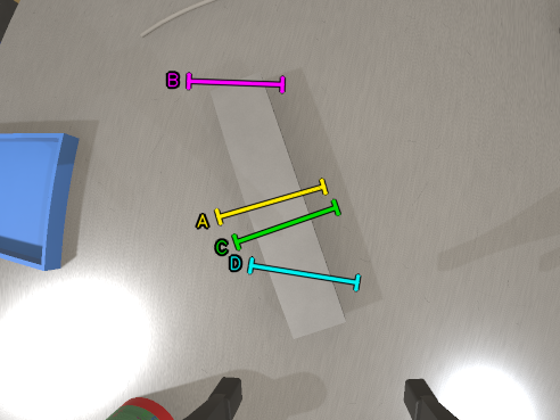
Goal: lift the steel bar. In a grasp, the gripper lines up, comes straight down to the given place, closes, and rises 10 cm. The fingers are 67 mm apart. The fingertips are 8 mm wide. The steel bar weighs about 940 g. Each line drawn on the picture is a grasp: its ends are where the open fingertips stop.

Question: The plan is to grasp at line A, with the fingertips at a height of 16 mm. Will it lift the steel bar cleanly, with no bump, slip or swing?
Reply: Yes
